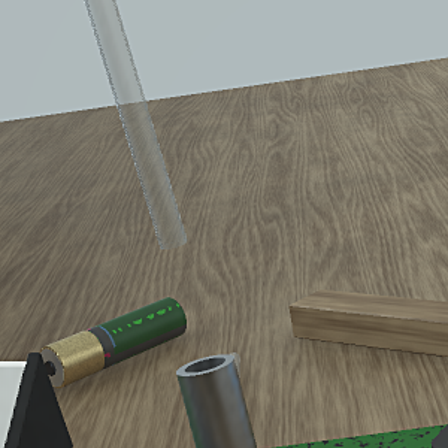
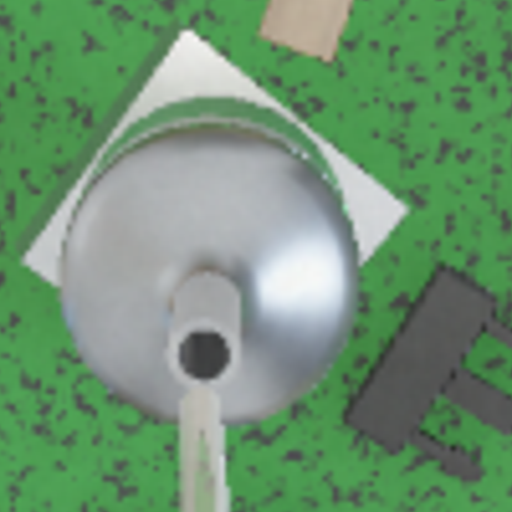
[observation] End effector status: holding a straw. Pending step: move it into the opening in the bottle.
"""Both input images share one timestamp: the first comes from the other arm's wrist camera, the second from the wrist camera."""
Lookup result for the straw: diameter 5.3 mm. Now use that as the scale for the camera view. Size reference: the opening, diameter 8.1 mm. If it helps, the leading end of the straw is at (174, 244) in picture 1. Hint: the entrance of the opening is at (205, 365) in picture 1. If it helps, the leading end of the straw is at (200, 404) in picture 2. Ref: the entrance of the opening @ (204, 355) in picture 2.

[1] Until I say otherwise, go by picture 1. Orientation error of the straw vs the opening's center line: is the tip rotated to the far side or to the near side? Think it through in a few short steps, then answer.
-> If it were straight, the straw would be seen about 81° from end-on
It's seen about 78° from end-on
Its rear end leans 81 - 78 = 3° to the near side, so its tip points to the far side
Final answer: Far side
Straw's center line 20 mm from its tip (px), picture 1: (143, 144)
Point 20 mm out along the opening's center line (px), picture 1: (179, 266)
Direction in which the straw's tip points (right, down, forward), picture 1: [0.24, 0.94, 0.24]
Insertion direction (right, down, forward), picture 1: [0.22, 0.96, 0.18]
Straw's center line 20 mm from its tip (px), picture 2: (202, 442)
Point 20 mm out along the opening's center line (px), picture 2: (201, 393)
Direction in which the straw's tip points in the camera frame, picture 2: [0.01, -0.39, 0.92]
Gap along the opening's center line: 24.2 mm
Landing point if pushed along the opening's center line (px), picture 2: (204, 357)
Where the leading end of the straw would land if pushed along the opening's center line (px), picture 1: (205, 364)
